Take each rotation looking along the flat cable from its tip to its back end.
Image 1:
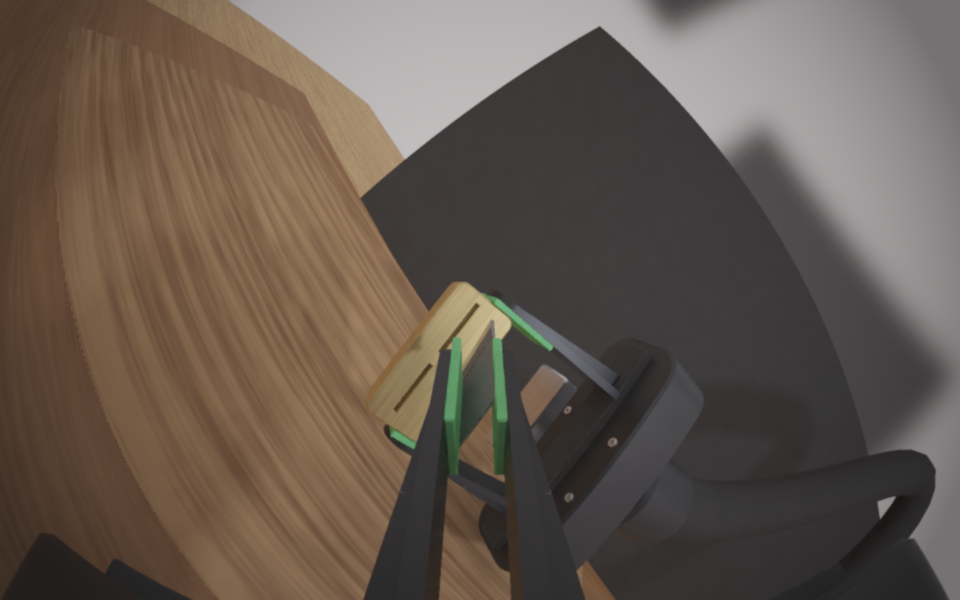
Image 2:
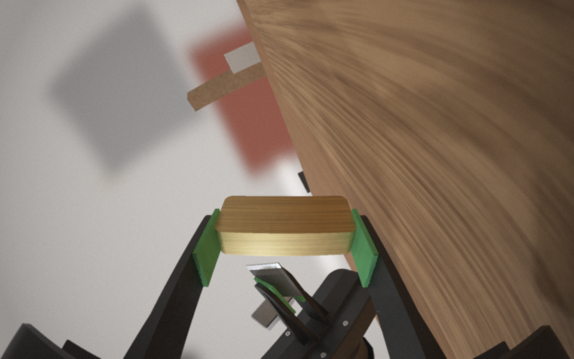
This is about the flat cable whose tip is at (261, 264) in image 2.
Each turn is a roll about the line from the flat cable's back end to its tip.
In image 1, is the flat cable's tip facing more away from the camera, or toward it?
away
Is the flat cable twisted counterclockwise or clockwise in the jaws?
counterclockwise
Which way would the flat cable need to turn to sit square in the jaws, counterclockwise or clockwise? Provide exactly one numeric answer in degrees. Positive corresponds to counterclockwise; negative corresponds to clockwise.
-27.8
